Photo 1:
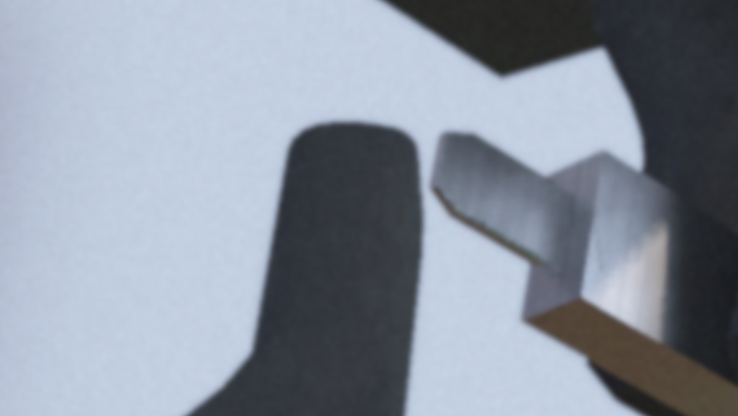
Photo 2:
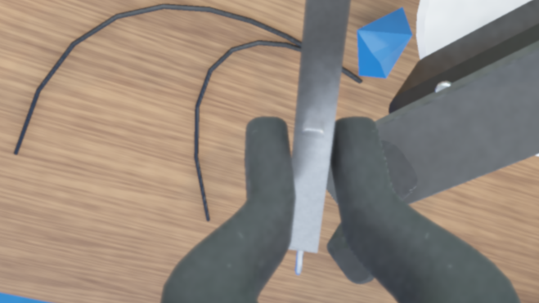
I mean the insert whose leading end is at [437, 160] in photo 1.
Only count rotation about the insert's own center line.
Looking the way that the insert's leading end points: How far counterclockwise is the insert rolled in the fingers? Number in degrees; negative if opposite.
-10
